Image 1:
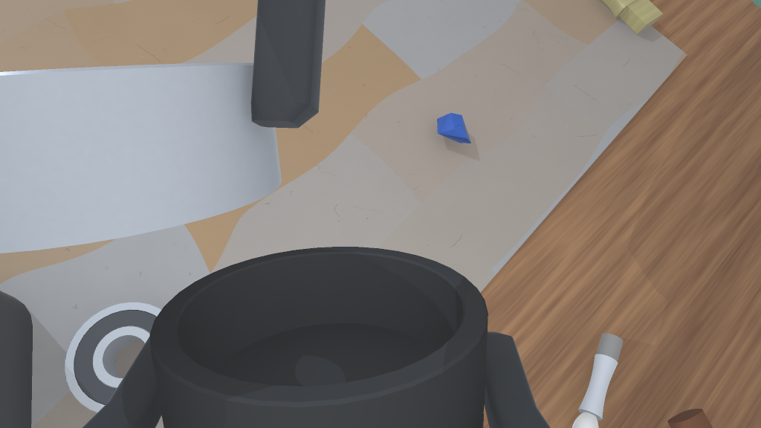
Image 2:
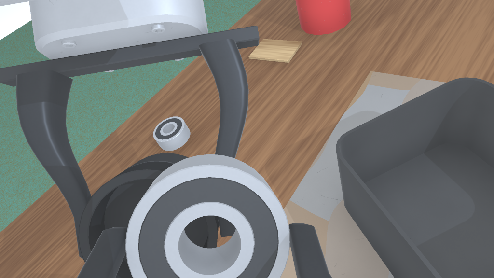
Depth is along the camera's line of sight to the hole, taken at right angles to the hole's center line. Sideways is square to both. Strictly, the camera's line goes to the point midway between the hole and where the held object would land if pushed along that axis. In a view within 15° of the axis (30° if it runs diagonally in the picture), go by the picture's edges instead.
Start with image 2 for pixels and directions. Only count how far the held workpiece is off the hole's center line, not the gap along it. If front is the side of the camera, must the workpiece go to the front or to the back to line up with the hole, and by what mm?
To the back, 20.8 mm.

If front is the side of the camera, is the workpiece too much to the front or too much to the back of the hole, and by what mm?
Too much to the front, 20.8 mm.

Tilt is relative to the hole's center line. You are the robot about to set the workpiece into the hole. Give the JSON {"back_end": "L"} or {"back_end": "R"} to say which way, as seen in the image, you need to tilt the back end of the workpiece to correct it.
{"back_end": "L"}

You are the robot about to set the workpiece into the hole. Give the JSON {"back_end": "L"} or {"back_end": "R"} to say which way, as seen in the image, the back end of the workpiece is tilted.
{"back_end": "R"}

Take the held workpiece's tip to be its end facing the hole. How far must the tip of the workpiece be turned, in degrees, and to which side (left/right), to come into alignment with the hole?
3 degrees, right

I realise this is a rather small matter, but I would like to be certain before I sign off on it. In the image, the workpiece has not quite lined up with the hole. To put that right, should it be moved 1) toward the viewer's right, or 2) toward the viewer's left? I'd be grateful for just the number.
2

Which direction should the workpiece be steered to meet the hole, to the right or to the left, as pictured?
It should be steered to the left.

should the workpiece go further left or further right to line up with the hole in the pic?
further left
